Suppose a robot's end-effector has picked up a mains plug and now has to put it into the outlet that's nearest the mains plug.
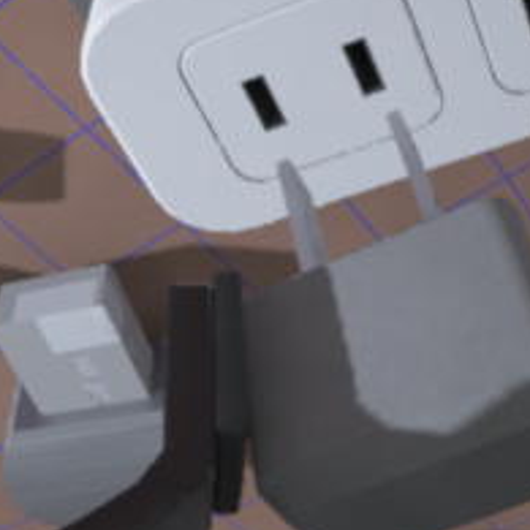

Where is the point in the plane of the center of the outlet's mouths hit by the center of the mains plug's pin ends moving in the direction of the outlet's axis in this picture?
(336, 85)
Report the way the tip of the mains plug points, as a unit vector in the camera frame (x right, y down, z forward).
[-0.07, -0.73, 0.67]
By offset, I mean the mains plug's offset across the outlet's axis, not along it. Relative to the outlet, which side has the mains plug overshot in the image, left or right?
Right
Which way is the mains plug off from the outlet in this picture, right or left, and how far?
Right, 2.6 mm
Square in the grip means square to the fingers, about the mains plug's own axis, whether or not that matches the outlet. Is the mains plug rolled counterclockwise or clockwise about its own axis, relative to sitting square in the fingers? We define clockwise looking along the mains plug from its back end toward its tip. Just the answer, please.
Counterclockwise
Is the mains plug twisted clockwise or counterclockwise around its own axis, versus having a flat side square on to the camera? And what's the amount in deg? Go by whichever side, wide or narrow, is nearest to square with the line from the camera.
Counterclockwise, 8.6°
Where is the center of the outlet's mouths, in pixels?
(313, 85)
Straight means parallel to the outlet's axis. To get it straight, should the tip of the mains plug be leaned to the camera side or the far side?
Lean it 5.6° to the far side.
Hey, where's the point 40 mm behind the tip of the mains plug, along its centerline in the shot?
(441, 474)
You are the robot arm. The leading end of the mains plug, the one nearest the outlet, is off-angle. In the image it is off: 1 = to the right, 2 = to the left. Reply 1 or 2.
2
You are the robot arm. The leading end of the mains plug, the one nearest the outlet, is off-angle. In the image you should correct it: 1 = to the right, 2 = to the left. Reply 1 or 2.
1
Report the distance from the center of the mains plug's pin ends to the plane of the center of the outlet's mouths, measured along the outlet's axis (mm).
13.7 mm
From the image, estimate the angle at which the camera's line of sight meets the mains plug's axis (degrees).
42.4°
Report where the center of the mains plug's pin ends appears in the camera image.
(346, 153)
